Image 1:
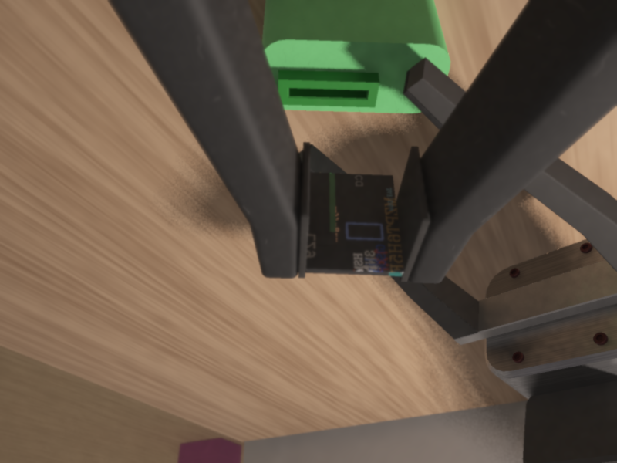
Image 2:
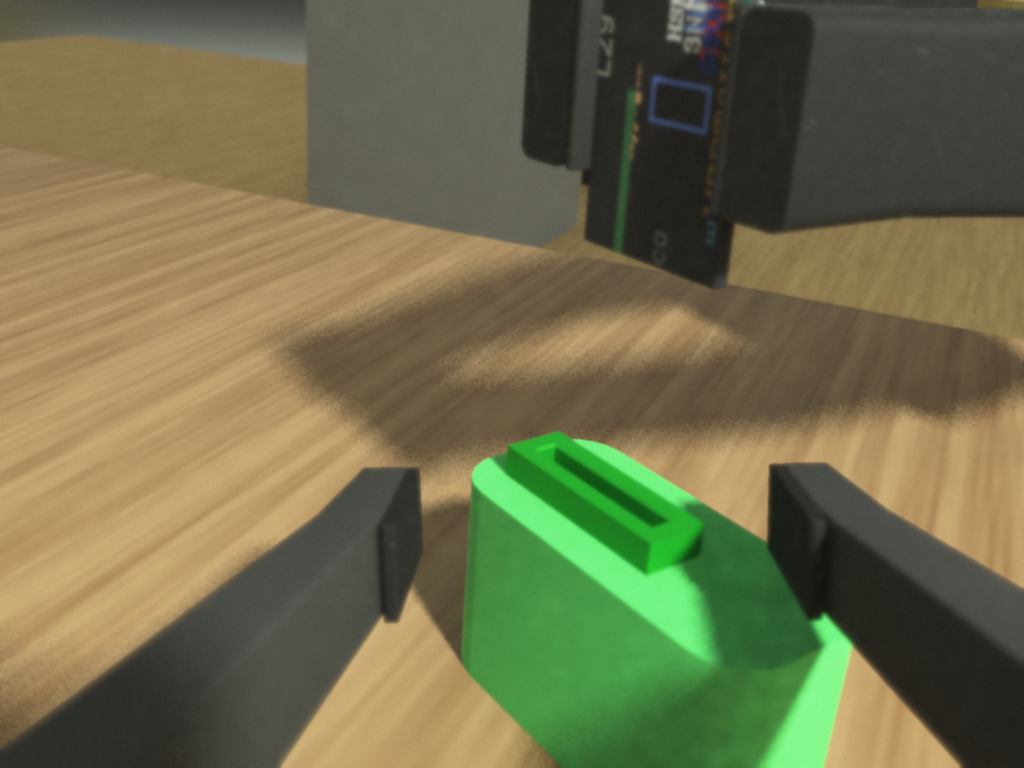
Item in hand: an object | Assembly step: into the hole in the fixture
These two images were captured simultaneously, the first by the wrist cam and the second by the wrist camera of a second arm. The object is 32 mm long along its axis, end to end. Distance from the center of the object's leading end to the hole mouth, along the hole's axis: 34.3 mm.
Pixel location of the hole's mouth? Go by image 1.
(328, 94)
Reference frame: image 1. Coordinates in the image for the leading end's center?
(350, 175)
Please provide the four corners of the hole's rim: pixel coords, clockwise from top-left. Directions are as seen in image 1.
(288, 88), (367, 91), (366, 99), (288, 97)
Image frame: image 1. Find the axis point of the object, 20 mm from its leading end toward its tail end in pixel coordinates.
(352, 233)
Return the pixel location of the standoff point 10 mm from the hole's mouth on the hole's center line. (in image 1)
(328, 115)
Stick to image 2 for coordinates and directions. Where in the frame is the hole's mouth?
(600, 482)
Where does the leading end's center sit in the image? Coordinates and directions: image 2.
(650, 262)
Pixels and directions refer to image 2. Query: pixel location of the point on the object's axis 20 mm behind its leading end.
(668, 100)
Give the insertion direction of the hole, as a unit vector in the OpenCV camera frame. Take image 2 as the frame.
[-0.07, 0.91, 0.40]
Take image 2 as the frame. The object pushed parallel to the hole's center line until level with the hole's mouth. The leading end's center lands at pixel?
(621, 500)
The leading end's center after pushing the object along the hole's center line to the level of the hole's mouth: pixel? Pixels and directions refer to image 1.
(344, 96)
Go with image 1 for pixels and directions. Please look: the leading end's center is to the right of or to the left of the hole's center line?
Right
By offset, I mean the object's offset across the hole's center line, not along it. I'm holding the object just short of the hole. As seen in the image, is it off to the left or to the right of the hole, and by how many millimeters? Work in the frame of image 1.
To the right, 5.3 mm
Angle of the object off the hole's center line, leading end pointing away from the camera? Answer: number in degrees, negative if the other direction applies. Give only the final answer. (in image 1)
0
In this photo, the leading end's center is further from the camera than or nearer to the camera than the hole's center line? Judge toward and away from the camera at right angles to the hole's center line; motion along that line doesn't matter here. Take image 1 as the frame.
Further
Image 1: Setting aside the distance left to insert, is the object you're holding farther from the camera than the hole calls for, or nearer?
Farther
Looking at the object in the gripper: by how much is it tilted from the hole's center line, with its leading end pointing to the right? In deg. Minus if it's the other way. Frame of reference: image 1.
1
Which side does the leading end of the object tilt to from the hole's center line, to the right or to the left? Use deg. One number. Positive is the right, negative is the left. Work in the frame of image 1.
1
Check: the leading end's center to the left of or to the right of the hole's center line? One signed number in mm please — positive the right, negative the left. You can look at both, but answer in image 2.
3.2
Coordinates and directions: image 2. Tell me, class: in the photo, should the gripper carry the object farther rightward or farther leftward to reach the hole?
It should carry it farther leftward.
